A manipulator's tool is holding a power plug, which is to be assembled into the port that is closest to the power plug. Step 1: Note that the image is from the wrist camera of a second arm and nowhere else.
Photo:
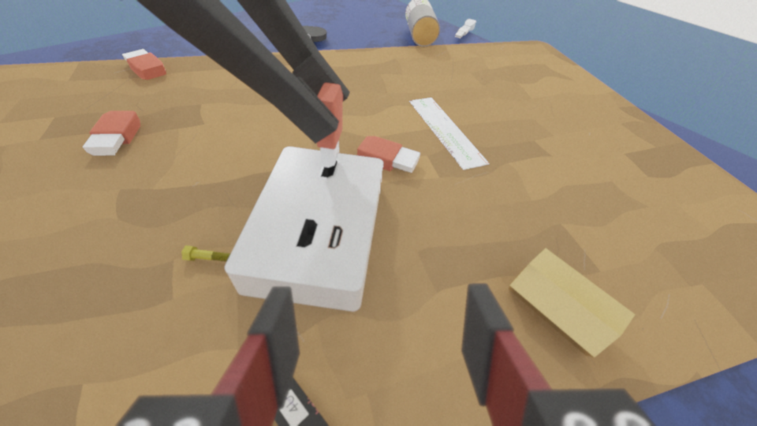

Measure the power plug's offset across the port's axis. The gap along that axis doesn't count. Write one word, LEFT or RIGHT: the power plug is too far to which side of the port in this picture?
RIGHT

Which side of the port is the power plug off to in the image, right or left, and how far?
Right, 1 mm

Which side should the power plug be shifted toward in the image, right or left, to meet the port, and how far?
Left, 1 mm

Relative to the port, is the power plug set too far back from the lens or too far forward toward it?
Too far back from the lens, 3 mm.

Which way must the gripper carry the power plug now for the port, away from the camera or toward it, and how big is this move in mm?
Toward the camera, 3 mm.

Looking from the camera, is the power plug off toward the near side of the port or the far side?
Far side
